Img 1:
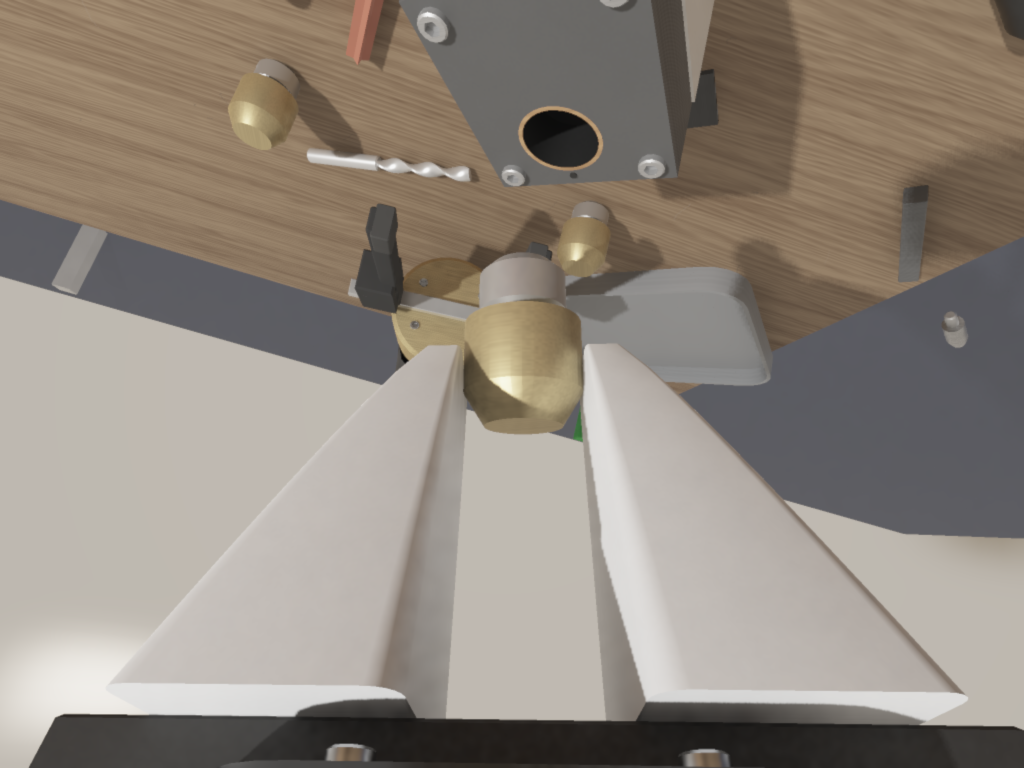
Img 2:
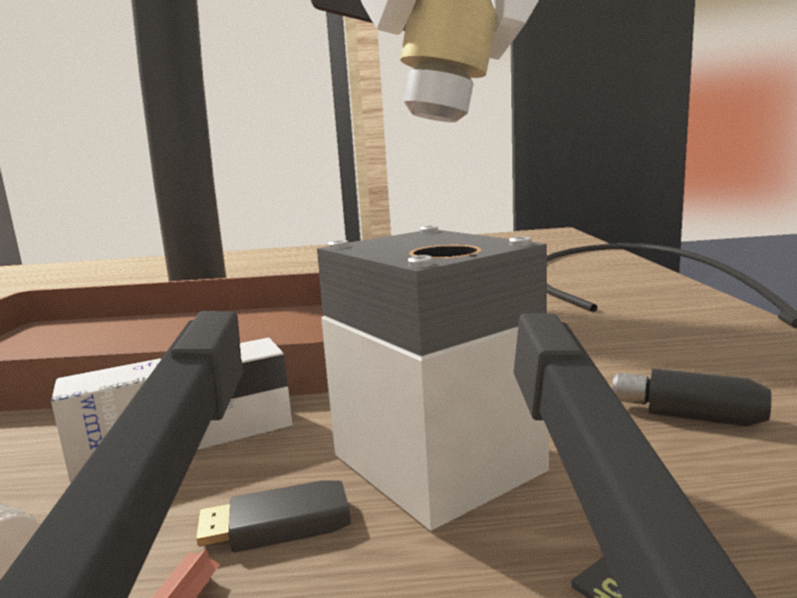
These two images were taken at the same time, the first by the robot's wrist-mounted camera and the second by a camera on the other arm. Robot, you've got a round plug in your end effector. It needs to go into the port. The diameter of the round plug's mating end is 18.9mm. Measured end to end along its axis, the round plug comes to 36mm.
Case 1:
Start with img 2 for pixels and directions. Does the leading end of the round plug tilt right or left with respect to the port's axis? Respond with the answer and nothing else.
Left
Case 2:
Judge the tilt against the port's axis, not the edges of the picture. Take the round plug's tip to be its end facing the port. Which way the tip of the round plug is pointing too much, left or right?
It points too much to the left.
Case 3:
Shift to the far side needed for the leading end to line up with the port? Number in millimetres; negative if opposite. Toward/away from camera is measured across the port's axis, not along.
-3.9
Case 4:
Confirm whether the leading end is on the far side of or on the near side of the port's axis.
Far side
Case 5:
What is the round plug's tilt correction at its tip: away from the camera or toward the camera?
The tip needs 4° away from the camera.
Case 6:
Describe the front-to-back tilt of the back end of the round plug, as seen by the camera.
Leaning away from the camera
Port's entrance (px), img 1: [560, 140]
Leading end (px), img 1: [522, 267]
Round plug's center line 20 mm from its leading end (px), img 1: [523, 352]
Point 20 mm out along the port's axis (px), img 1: [541, 208]
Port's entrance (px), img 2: [445, 251]
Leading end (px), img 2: [433, 117]
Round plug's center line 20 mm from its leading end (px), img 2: [447, 45]
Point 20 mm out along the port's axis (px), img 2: [442, 183]
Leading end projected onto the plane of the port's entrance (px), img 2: [439, 249]
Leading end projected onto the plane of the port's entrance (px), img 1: [560, 128]
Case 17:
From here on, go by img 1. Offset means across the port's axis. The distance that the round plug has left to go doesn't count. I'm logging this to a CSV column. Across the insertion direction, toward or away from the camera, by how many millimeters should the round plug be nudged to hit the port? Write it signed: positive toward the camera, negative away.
-4.1
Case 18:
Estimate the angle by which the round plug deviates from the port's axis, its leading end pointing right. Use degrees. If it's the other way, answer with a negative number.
-14
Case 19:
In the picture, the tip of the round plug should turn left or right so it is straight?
right
